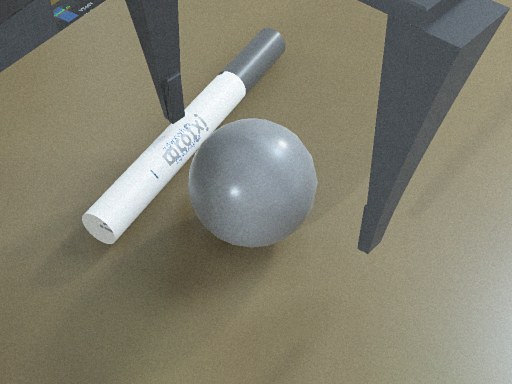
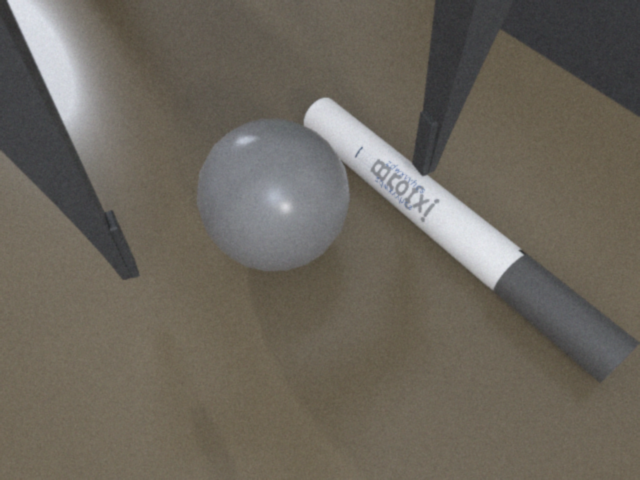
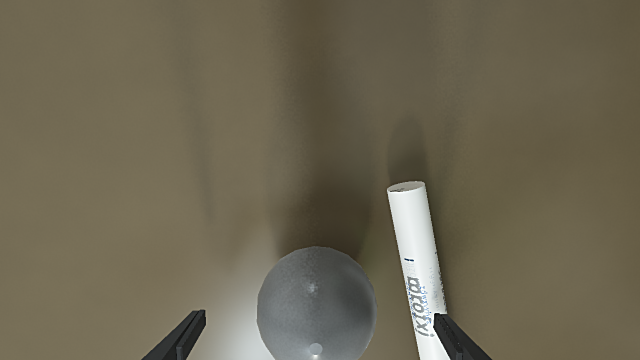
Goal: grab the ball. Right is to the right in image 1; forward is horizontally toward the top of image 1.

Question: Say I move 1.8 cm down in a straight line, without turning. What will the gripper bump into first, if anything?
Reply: The marker
